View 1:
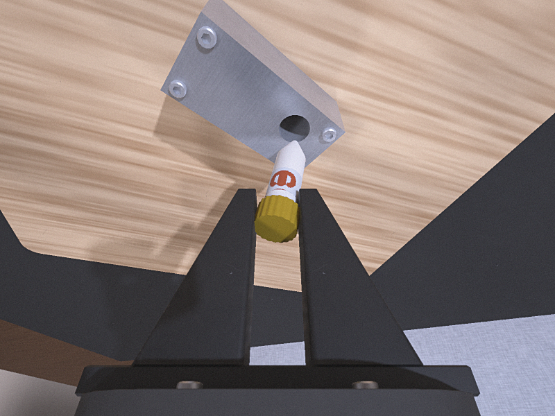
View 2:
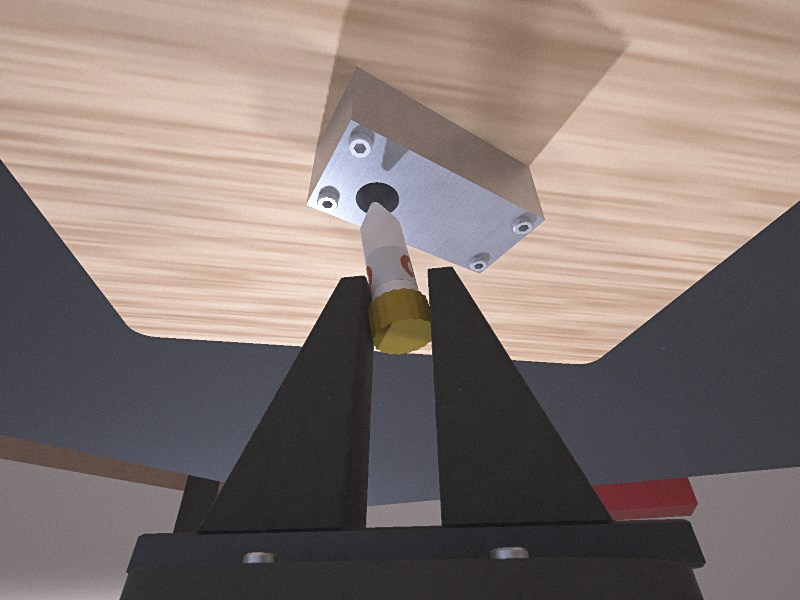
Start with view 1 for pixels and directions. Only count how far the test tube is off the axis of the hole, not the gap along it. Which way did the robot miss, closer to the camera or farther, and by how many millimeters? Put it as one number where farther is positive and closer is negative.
+3.2 mm
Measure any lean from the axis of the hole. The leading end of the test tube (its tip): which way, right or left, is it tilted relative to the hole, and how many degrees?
Right, 10.3°
